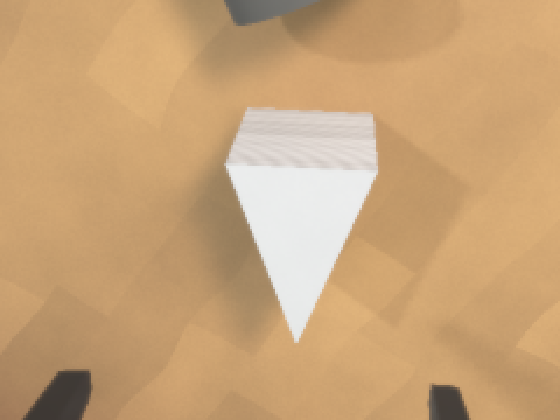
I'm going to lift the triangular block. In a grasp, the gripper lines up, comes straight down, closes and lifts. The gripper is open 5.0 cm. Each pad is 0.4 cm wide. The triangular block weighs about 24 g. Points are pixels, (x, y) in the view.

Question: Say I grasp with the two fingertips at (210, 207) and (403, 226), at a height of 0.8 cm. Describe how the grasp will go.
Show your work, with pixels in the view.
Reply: Way in: clear.
The fingers overlap it by 2.9 cm from their tips.
Width at the pads: 1.6 cm
Once gripped, the pads press on it about 20° from head-on.
Weight: about 24 g
Center of mass: (304, 194), 1.1 cm horizontally from the middle of where it's gripped
The pads can hold that.
Answer: It's held firmly, and lifts cleanly.
